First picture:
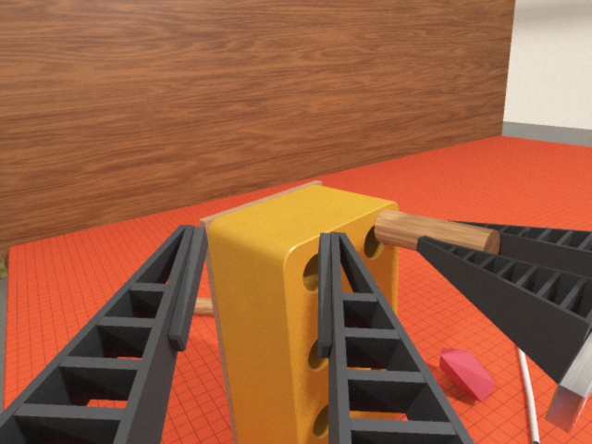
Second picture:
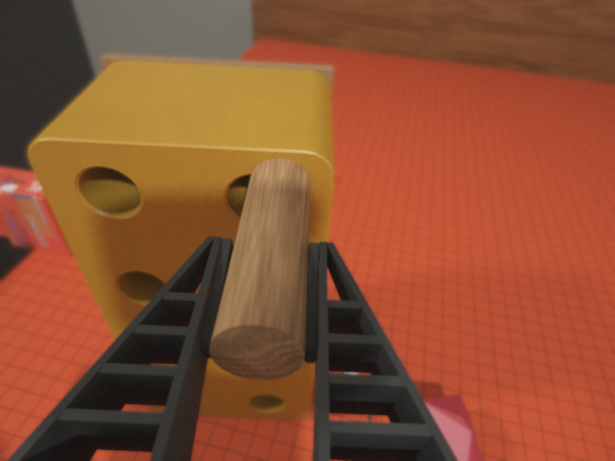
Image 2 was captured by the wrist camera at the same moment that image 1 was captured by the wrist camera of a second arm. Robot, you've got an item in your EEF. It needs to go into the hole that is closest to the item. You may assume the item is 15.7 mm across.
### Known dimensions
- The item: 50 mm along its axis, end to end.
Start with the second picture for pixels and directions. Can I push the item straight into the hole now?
No. Swing the item's back end 2° farther from the camera, pivoting on its tip. Move the item 5.5 mm left and 7.0 mm farther from the camera. Then slide it straight in.
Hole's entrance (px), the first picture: (375, 241)
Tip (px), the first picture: (384, 225)
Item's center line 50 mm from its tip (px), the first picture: (490, 249)
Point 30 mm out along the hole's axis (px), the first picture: (433, 259)
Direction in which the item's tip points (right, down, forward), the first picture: [-0.70, -0.17, 0.69]
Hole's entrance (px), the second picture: (256, 201)
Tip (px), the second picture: (280, 184)
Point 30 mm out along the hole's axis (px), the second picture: (240, 287)
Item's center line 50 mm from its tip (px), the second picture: (257, 352)
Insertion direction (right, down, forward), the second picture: [0.03, -0.67, 0.74]
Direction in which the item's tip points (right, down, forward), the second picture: [0.03, -0.64, 0.77]
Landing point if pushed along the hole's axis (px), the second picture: (280, 183)
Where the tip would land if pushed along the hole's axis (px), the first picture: (383, 225)
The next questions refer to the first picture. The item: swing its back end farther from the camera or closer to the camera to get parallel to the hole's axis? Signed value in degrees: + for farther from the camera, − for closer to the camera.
+1
